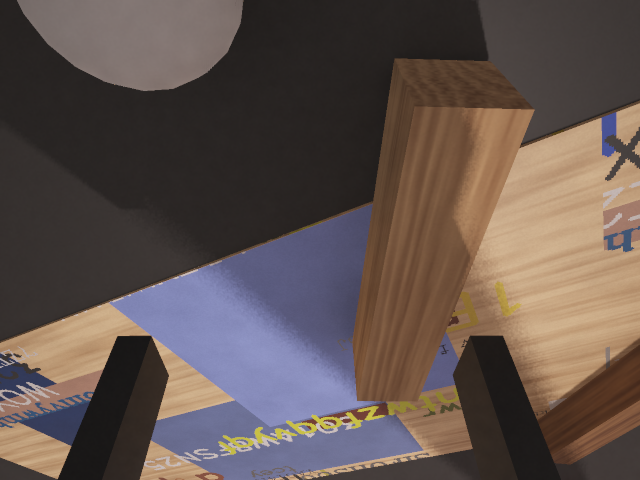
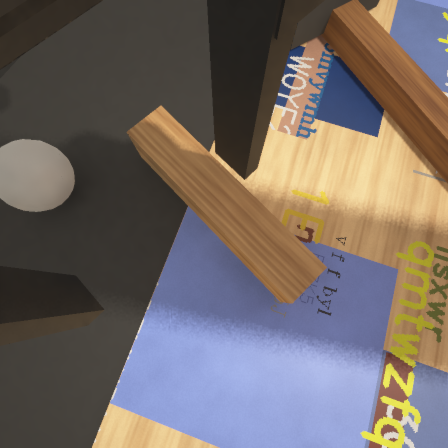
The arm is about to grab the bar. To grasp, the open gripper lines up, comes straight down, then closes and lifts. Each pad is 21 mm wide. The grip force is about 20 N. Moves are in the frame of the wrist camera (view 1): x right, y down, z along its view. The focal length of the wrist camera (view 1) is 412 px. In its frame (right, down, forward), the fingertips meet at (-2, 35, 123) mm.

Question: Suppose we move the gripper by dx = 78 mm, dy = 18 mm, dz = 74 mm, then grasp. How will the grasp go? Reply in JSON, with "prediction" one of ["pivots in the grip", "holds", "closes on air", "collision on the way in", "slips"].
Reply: {"prediction": "collision on the way in"}

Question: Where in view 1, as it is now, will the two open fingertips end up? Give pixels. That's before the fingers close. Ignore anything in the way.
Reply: (385, 350) and (570, 349)

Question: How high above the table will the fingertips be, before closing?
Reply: 11 mm

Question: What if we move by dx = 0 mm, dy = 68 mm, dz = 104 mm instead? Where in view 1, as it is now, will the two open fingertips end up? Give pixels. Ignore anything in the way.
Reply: (234, 426) and (396, 425)

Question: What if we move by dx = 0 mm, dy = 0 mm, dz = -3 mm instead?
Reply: (156, 359) and (464, 358)

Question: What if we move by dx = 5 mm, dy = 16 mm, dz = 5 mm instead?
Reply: (184, 401) and (470, 400)

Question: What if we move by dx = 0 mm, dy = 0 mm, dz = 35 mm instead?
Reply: (196, 330) and (429, 330)

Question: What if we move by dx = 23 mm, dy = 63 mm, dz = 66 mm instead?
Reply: (267, 452) and (461, 451)

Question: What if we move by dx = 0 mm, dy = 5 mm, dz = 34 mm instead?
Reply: (195, 343) and (429, 342)
